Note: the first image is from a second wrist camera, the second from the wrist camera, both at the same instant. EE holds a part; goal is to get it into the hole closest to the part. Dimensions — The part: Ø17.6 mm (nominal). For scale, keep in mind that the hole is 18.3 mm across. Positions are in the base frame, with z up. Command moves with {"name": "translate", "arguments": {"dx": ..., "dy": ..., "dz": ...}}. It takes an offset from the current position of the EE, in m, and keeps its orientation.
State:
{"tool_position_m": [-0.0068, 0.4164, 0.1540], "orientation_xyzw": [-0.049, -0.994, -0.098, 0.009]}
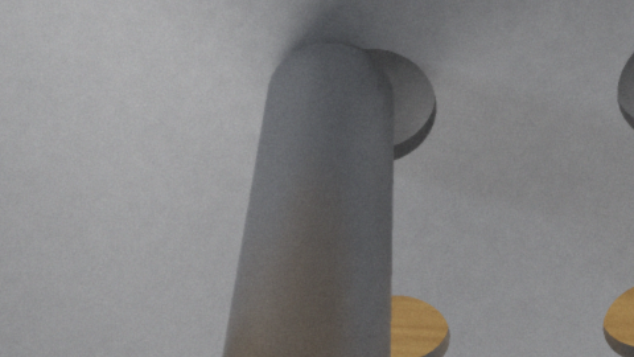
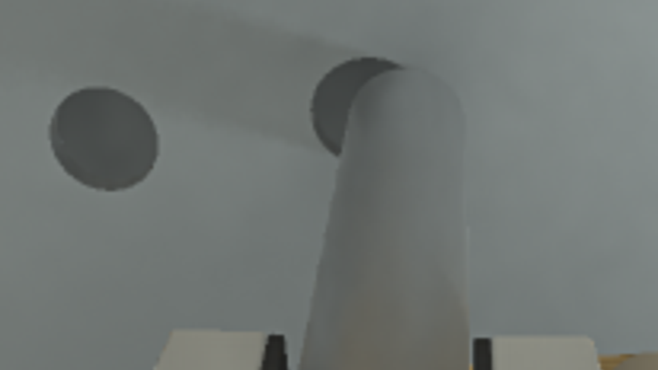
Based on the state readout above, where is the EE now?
[-0.0068, 0.4164, 0.1540]

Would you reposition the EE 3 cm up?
{"name": "translate", "arguments": {"dx": 0.0000, "dy": 0.0000, "dz": 0.0300}}

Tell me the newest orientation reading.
[-0.049, -0.994, -0.098, 0.009]
